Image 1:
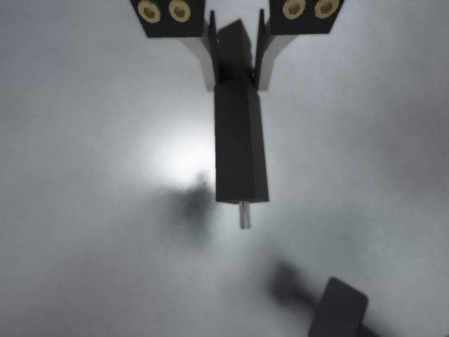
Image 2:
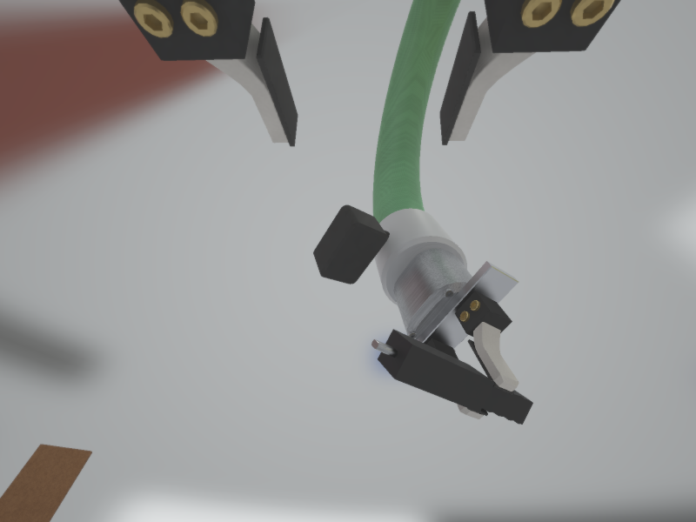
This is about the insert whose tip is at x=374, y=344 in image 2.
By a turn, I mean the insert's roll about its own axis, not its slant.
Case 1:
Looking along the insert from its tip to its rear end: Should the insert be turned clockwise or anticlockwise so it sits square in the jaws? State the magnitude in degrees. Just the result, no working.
Clockwise, 24°
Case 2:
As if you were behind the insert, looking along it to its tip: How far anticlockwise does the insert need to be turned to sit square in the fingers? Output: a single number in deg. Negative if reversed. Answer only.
24
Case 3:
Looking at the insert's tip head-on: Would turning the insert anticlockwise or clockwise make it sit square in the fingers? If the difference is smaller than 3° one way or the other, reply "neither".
Clockwise
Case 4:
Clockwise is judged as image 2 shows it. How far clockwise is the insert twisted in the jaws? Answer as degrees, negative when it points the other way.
-24
